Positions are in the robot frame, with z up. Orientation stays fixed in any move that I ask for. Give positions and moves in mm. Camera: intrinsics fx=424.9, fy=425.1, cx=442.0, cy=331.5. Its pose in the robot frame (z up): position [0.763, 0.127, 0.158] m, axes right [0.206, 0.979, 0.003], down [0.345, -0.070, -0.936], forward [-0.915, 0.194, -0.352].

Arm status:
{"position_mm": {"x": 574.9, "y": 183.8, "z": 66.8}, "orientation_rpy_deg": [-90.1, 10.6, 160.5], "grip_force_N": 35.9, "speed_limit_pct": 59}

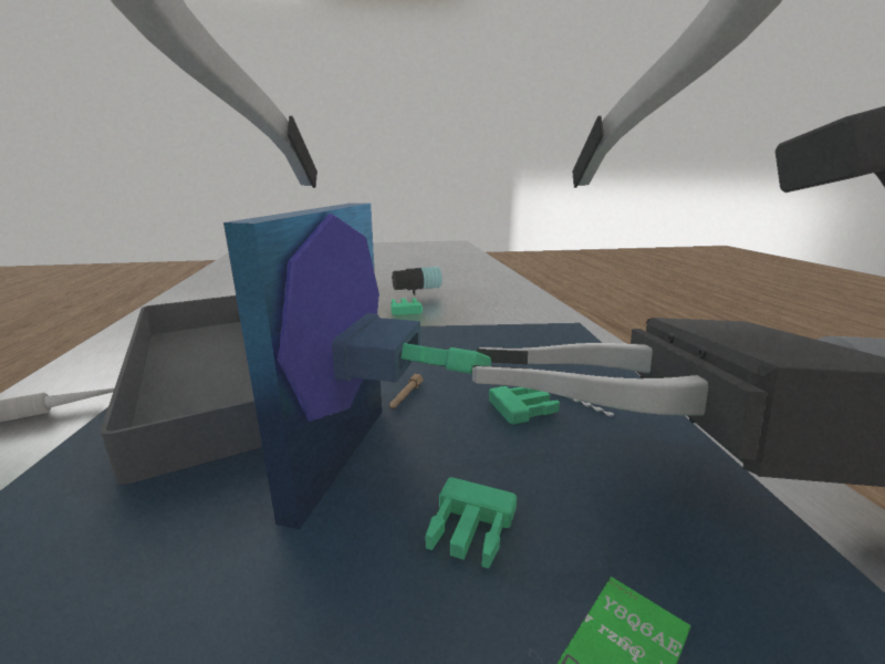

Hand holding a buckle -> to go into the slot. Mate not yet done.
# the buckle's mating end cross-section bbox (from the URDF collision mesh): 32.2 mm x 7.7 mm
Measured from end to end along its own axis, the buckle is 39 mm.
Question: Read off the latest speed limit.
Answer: 59%

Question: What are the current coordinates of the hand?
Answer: {"x": 574.9, "y": 183.8, "z": 66.8}
